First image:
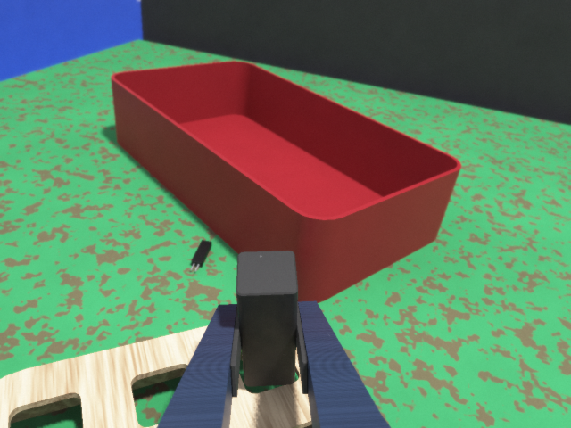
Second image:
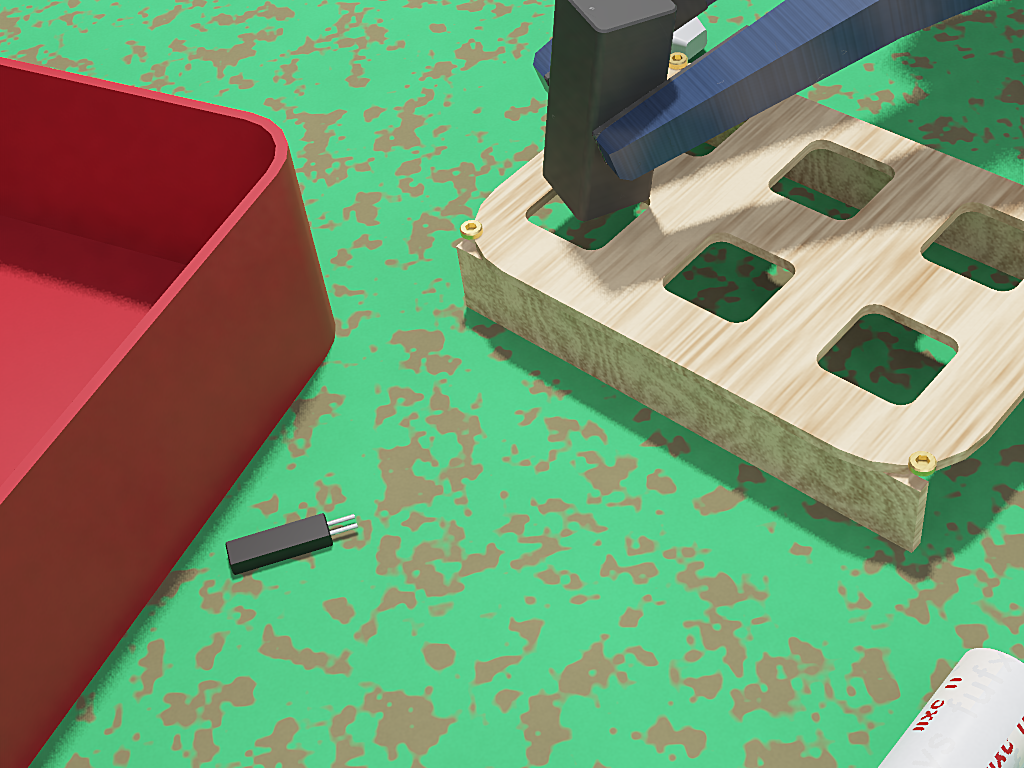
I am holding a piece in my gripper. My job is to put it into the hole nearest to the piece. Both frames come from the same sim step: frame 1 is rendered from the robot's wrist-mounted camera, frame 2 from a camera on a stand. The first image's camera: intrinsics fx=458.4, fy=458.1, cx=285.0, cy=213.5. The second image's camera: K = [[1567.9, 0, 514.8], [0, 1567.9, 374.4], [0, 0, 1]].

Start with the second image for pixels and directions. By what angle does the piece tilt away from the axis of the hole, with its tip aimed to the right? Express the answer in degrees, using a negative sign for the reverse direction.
-8

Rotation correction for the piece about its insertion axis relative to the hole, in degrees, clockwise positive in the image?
-20
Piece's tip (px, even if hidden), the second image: x=595, y=186
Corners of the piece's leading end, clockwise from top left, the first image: x=246, y=345, x=291, y=343, x=293, y=384, x=245, y=386
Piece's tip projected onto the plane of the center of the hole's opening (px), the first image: x=268, y=371
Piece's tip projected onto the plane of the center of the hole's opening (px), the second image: x=596, y=200
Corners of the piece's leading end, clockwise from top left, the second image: x=541, y=173, x=609, y=150, x=650, y=198, x=581, y=223
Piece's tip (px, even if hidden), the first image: x=269, y=363
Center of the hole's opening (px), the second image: x=587, y=208
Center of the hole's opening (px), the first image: x=265, y=364
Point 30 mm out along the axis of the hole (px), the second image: x=577, y=98

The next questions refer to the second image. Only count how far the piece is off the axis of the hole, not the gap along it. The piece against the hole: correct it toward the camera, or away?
toward the camera

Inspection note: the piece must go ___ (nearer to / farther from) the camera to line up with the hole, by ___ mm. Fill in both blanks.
Nearer to, 2.2 mm
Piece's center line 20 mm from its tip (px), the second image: x=603, y=115

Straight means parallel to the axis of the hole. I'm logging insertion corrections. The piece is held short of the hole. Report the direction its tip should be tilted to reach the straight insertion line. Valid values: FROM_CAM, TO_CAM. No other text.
TO_CAM

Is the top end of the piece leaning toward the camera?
Yes
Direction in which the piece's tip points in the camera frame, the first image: [-0.01, 0.77, 0.63]

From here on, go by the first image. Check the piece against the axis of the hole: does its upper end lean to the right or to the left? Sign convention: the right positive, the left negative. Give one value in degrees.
-5

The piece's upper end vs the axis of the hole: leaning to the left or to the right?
Left
